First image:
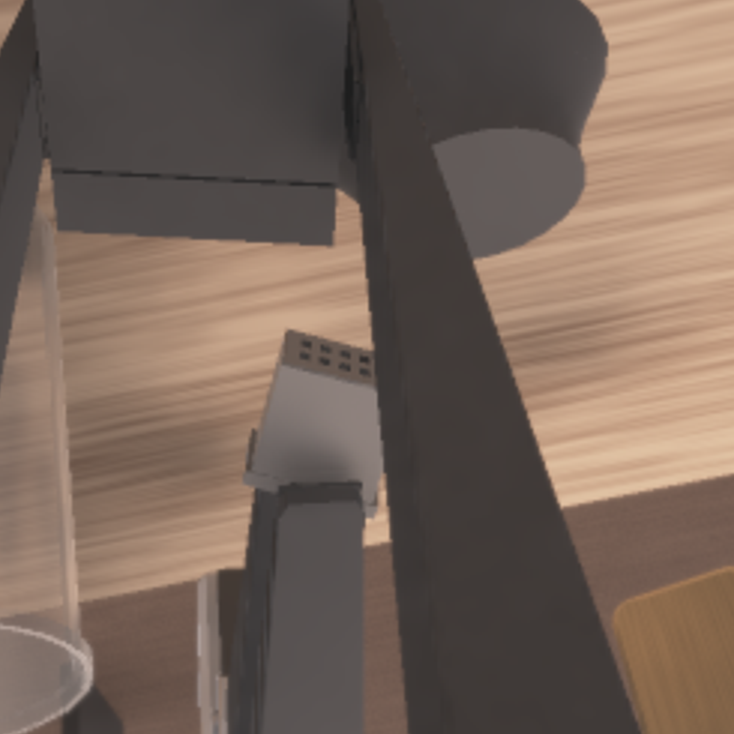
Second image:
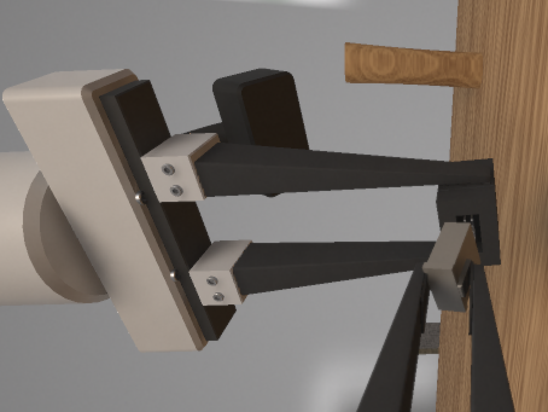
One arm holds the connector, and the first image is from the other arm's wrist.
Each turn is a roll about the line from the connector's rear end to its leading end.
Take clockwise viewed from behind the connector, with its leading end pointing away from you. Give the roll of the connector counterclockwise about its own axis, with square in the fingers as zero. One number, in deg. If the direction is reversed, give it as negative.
14
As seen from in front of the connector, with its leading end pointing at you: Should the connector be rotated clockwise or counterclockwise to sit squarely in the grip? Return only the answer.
Counterclockwise
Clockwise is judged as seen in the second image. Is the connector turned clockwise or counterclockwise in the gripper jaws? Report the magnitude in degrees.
Counterclockwise, 14°
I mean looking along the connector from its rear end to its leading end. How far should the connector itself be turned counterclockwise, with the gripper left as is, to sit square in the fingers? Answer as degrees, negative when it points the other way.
-14
